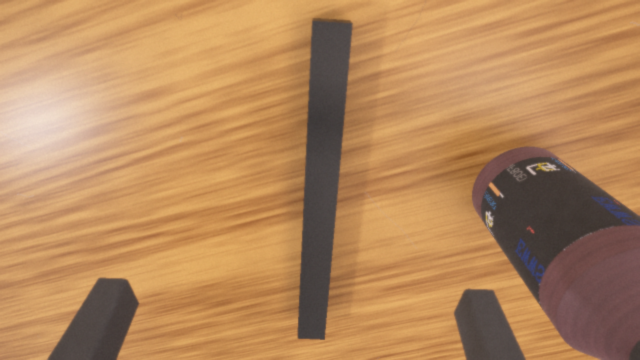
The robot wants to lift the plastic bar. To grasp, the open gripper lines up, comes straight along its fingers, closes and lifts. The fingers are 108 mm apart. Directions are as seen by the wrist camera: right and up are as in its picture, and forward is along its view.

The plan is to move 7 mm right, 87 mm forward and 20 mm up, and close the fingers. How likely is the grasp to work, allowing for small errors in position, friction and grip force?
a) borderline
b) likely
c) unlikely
a

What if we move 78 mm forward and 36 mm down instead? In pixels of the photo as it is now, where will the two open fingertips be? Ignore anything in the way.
[203, 318] and [407, 324]

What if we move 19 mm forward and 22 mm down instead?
[157, 335] and [440, 343]
